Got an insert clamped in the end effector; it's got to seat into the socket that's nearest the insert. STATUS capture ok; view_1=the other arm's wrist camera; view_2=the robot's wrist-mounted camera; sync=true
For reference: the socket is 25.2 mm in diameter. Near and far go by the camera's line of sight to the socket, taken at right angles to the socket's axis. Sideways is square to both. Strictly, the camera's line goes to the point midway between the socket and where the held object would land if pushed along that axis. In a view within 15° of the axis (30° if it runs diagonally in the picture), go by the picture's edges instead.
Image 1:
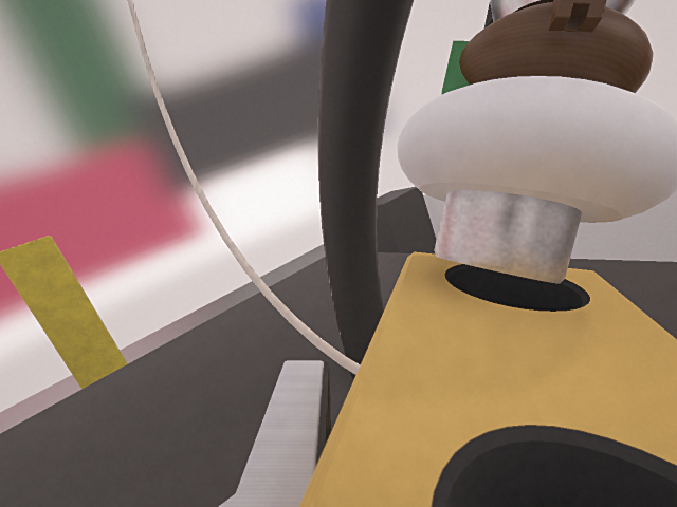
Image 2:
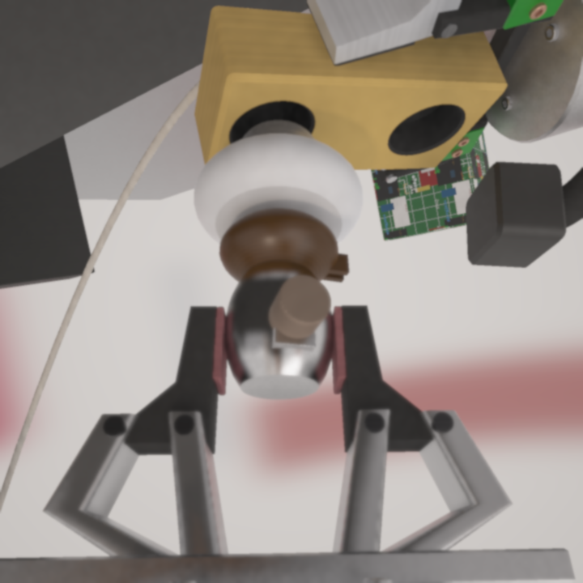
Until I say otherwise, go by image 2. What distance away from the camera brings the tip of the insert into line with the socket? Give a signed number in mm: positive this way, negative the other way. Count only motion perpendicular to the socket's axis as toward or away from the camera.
-4.9
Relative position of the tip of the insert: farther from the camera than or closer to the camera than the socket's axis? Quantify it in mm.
4.9 mm farther
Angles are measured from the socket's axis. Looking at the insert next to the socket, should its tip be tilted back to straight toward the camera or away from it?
Its tip should be tilted back toward the camera.
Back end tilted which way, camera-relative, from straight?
Toward the camera.
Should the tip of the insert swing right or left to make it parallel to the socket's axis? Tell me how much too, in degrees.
11 degrees left
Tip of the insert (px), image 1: [493, 268]
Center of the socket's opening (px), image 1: [511, 282]
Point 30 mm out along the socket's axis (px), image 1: [539, 131]
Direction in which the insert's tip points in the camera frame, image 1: [-0.20, 0.98, 0.08]
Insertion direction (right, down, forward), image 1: [-0.02, 0.96, 0.28]
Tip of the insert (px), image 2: [278, 149]
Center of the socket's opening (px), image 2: [272, 131]
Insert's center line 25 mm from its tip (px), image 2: [278, 213]
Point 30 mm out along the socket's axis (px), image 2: [294, 217]
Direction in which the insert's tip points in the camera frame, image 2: [-0.02, -0.88, 0.47]
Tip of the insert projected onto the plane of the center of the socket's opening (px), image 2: [276, 140]
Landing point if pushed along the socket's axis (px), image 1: [491, 283]
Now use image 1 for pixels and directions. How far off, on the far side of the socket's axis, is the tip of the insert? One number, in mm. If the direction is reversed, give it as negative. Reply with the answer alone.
-3.1
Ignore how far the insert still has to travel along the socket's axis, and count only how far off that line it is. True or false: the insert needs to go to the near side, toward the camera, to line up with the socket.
False
